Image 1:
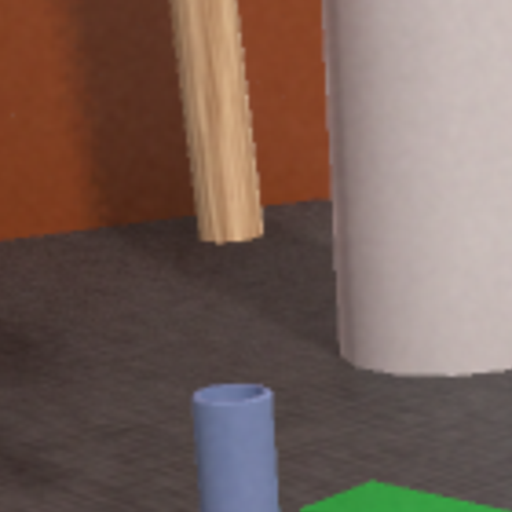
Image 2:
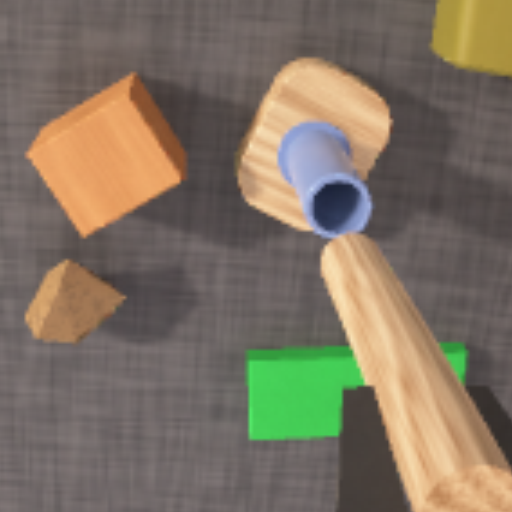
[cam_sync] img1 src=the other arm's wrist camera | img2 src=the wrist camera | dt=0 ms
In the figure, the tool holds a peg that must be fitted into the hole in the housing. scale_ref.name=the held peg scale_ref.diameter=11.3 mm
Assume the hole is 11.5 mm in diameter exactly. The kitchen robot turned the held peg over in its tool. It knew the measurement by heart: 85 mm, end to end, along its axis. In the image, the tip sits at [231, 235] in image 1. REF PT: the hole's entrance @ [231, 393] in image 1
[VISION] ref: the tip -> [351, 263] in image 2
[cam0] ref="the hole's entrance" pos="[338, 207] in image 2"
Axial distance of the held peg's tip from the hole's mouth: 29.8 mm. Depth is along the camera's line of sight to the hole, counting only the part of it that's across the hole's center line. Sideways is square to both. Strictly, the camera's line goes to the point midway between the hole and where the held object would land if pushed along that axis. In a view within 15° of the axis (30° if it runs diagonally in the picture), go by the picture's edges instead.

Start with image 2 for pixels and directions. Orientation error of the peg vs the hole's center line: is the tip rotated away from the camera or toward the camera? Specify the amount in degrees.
Away, 4°
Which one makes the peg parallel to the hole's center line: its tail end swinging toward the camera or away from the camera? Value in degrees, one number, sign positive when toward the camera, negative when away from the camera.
-4
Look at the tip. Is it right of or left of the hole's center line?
Left
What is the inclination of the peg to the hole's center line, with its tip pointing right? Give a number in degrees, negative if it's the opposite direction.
-2
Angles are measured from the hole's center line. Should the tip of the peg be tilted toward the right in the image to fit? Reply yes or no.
yes
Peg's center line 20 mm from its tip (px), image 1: [218, 125]
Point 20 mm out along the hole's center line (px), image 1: [224, 287]
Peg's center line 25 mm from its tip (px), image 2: [375, 310]
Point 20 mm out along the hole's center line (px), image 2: [353, 239]
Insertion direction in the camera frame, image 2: [0.06, -0.51, 0.86]
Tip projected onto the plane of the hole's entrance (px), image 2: [329, 211]
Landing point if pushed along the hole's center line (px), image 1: [242, 393]
